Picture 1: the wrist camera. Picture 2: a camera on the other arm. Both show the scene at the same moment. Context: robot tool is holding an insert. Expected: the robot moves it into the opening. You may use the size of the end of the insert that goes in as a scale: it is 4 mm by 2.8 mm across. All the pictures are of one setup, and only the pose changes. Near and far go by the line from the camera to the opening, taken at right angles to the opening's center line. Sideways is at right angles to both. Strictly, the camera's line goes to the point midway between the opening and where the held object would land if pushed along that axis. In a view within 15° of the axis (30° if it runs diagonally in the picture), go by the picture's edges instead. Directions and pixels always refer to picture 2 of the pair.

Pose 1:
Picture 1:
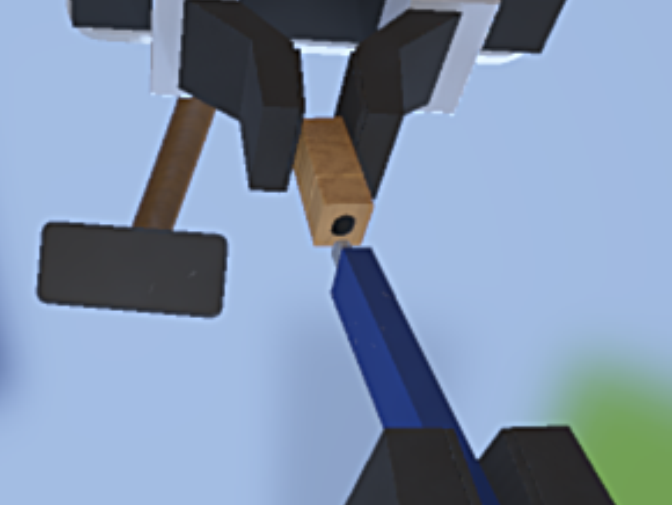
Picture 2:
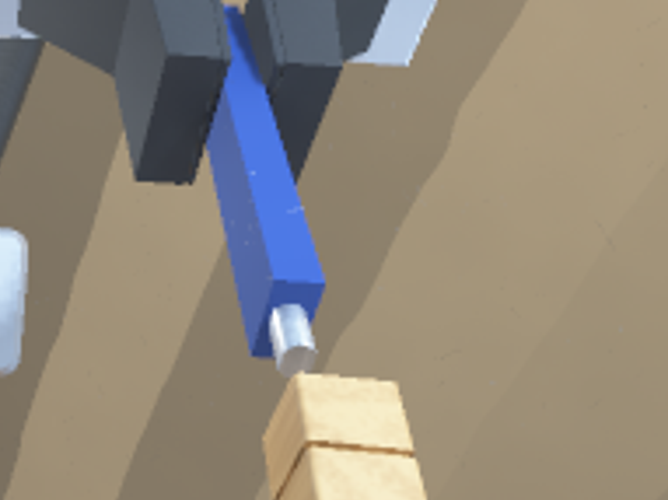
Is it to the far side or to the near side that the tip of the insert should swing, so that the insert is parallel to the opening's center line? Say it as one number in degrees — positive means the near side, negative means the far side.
-8
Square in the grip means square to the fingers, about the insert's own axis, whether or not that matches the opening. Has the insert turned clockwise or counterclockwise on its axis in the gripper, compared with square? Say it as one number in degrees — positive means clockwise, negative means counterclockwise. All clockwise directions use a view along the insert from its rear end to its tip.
1
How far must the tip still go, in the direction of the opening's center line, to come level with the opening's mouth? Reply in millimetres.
5 mm

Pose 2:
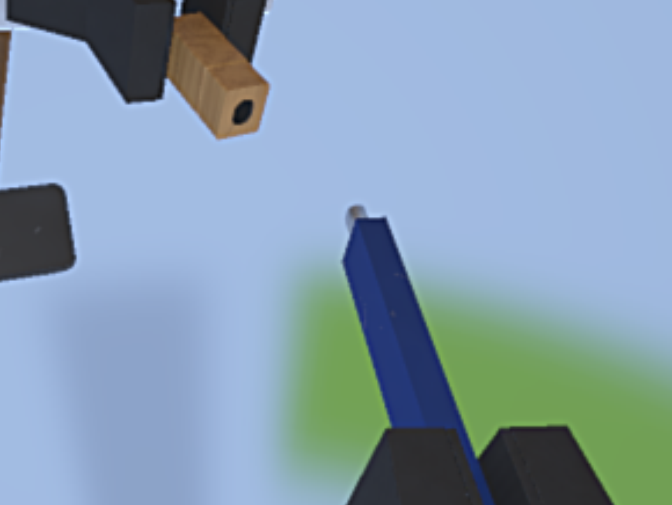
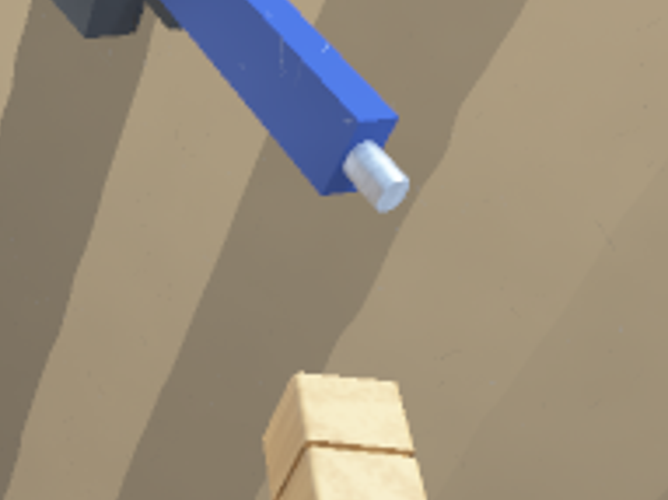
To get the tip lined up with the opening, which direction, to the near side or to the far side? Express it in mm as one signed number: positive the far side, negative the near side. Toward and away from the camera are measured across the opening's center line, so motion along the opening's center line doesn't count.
1
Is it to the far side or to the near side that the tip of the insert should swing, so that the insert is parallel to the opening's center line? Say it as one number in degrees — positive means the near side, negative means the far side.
11
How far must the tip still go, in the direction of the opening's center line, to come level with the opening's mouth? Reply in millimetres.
23 mm

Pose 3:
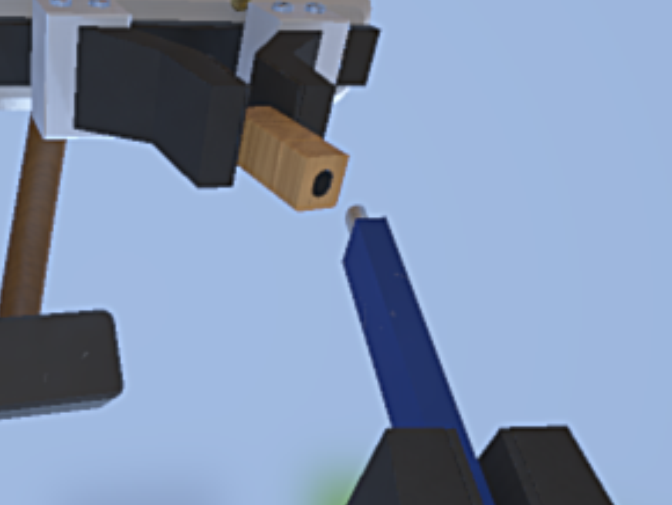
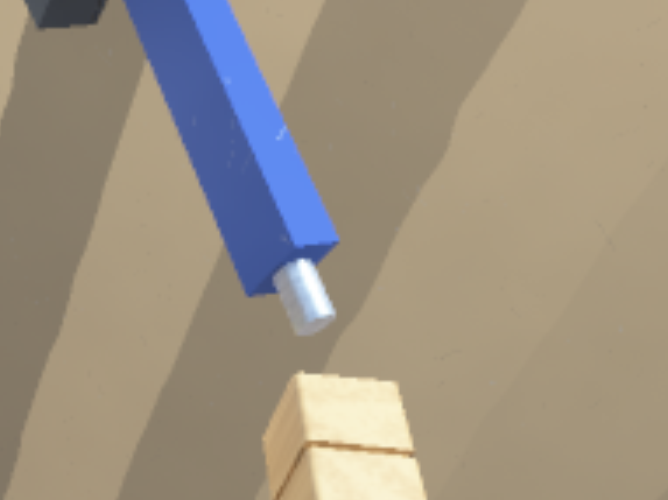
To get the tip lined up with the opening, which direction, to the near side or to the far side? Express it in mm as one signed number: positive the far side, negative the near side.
1
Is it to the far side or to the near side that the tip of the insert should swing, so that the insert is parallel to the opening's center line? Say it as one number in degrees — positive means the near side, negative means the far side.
23
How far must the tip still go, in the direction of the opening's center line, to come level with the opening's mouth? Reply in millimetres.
9 mm

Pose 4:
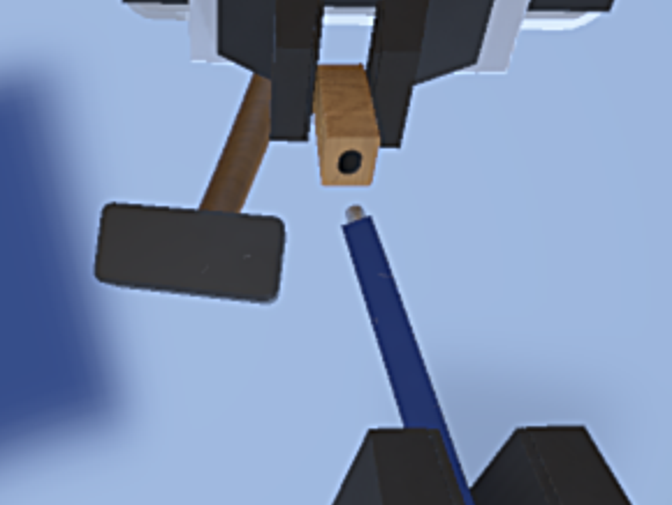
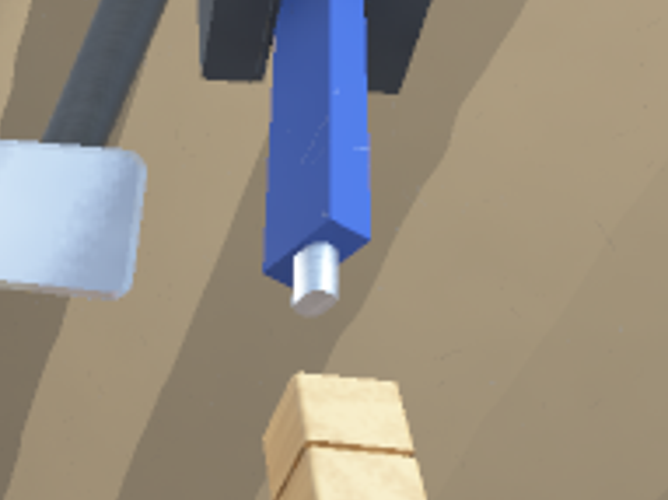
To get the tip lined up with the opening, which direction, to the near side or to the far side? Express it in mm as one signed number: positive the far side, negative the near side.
2
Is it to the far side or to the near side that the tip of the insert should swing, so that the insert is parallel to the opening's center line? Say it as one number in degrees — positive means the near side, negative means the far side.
0
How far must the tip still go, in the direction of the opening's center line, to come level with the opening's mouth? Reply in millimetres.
11 mm
